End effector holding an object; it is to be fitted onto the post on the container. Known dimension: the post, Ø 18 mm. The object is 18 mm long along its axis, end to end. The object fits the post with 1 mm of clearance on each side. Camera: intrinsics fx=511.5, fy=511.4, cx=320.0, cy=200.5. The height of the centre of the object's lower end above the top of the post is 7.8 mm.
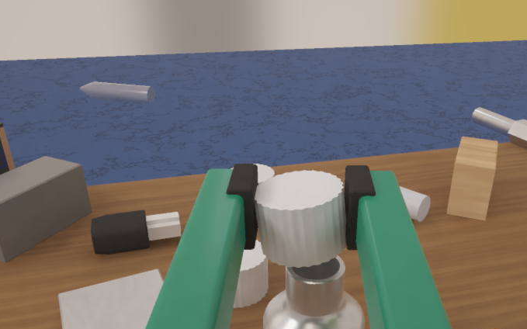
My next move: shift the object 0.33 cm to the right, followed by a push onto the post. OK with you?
Not yet. Swing the object's upper end 7° to the right, pivoting on its leading end. Then make that move, and slide it straight on.
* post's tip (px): (315, 264)
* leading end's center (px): (304, 242)
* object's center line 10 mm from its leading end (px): (301, 213)
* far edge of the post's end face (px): (315, 248)
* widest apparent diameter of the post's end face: 60 px
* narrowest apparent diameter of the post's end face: 35 px
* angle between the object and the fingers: 91°
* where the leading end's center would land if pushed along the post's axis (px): (304, 264)
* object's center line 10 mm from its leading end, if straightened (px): (305, 213)
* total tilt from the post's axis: 7°
